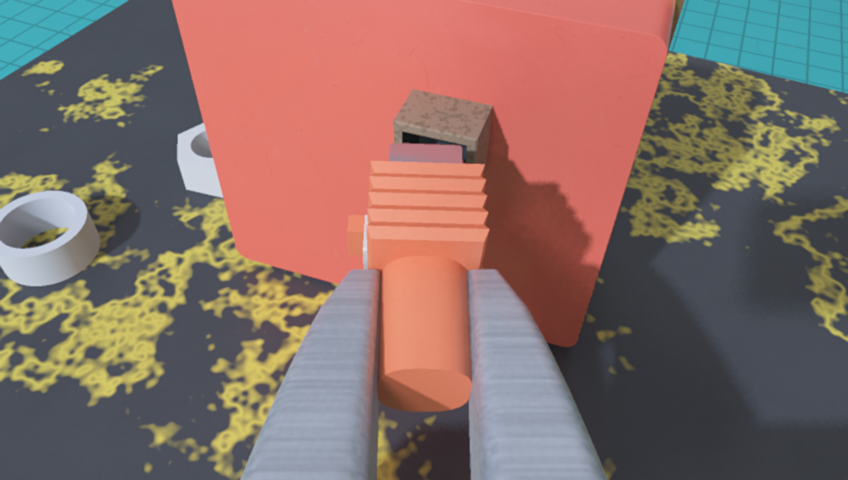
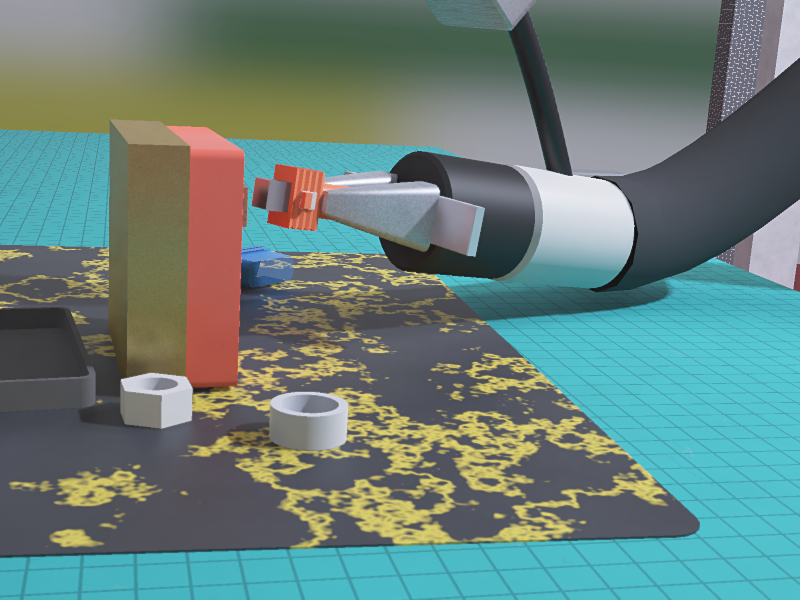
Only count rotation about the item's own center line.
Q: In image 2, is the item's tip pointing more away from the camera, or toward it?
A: Toward
